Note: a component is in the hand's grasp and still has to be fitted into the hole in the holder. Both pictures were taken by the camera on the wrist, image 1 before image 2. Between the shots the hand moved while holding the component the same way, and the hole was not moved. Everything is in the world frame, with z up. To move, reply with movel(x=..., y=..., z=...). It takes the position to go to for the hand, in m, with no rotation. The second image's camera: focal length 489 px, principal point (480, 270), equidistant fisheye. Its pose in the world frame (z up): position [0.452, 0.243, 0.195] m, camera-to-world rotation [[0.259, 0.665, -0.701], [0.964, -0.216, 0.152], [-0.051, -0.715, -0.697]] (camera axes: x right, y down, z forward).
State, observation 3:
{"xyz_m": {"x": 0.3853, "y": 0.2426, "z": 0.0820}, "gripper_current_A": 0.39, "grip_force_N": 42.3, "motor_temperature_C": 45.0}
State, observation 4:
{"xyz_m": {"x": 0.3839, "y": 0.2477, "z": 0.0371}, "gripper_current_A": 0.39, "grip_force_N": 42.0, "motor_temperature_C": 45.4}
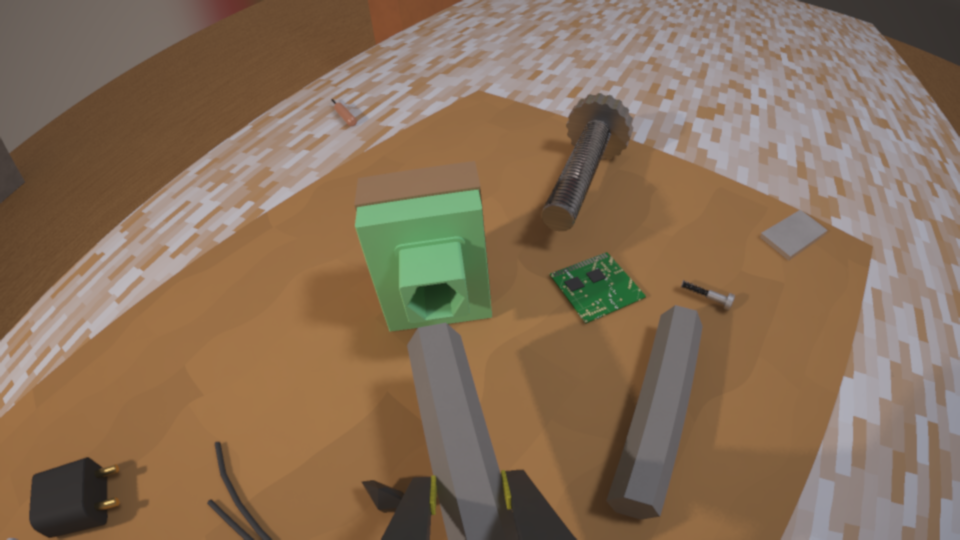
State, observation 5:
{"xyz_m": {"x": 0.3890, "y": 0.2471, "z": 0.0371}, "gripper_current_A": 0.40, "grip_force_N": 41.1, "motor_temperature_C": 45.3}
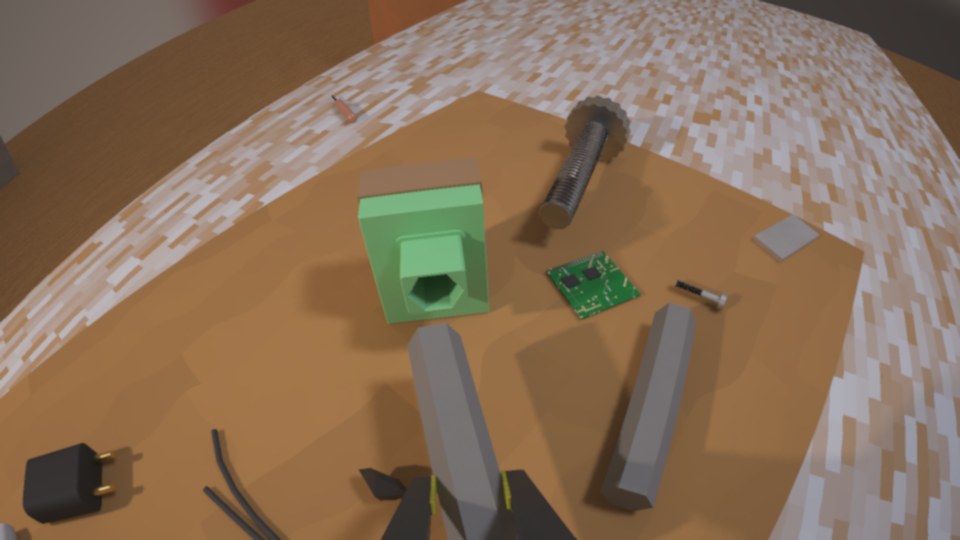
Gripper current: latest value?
0.40 A

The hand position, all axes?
{"x": 0.3890, "y": 0.2471, "z": 0.0371}

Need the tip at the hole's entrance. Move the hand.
movel(x=0.3701, y=0.2525, z=0.0443)

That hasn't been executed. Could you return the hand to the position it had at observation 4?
movel(x=0.3839, y=0.2477, z=0.0371)
